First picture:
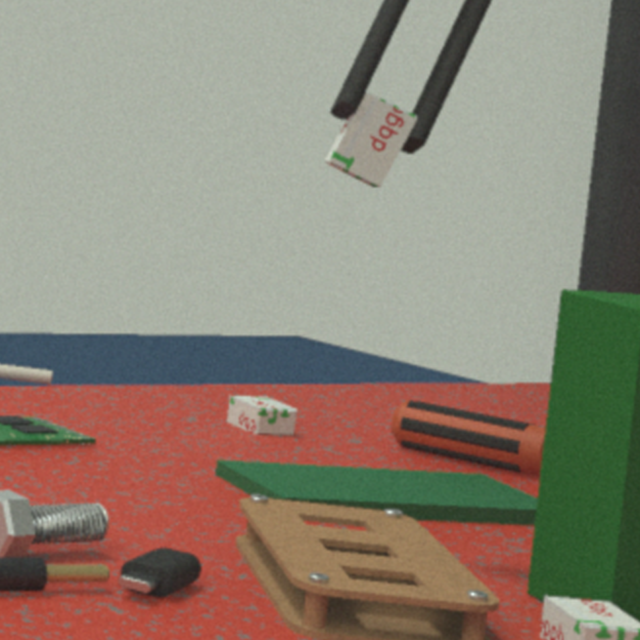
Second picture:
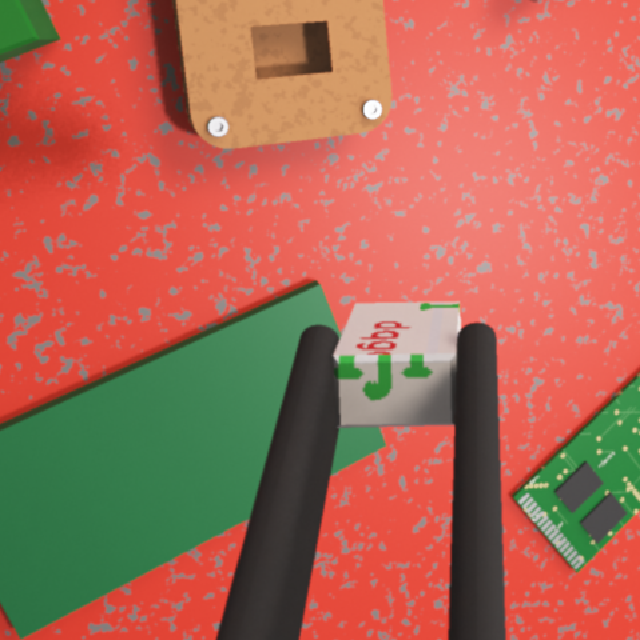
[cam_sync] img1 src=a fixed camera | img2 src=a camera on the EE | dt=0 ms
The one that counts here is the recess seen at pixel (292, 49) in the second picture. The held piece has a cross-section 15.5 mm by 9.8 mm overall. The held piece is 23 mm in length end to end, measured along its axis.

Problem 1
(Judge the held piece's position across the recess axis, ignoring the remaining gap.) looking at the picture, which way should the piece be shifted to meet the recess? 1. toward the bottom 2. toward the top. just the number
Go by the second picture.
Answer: 2
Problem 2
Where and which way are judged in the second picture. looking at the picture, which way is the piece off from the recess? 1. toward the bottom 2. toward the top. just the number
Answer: 1
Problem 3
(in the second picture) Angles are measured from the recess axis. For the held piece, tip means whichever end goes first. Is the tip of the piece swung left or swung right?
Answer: It's swung right.
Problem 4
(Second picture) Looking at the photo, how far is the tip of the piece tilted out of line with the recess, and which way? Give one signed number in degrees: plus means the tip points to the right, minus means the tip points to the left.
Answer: 22°
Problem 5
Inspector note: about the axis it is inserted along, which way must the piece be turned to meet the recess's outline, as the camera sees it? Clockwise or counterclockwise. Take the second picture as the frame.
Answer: counterclockwise
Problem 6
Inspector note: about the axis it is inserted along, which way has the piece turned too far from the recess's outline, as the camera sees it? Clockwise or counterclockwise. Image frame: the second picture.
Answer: clockwise
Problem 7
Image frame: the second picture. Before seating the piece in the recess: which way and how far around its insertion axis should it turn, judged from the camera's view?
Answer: counterclockwise 4°
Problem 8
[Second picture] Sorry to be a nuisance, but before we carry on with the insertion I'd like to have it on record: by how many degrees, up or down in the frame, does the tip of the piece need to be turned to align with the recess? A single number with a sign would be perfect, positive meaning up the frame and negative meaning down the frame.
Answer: -2°
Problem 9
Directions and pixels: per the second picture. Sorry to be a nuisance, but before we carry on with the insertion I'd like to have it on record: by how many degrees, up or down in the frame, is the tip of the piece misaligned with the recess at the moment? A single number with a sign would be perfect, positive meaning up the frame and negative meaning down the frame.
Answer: +2°
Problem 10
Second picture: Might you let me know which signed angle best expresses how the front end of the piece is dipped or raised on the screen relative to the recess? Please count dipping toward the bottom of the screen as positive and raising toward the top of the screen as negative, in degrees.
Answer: -2°
